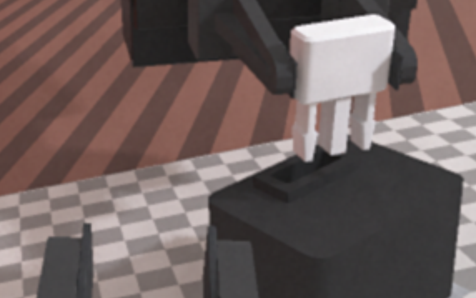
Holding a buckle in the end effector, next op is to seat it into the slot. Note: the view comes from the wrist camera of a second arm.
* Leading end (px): [331, 149]
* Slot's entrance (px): [306, 166]
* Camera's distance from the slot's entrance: 25.5 cm
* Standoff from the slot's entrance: 11 mm
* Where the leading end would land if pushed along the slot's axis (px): [330, 181]
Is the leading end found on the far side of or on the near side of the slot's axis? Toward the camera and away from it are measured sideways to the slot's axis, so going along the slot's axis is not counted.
Near side
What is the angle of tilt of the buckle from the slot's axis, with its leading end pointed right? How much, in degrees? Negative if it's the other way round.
-4
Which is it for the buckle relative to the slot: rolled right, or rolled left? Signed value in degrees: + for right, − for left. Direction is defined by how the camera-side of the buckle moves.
-18
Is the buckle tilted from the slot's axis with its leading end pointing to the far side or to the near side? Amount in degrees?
2° to the far side
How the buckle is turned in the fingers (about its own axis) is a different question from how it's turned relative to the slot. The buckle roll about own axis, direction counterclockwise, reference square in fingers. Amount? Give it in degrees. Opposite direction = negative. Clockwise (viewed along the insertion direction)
+12
